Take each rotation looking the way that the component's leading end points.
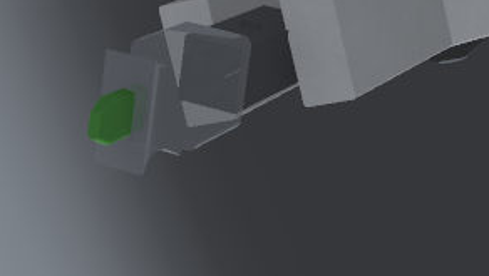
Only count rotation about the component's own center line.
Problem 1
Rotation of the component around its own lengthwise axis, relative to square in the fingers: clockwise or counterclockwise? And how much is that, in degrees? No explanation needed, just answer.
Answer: Counterclockwise, 23°
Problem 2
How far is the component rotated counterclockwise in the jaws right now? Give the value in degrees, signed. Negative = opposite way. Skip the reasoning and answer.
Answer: 23
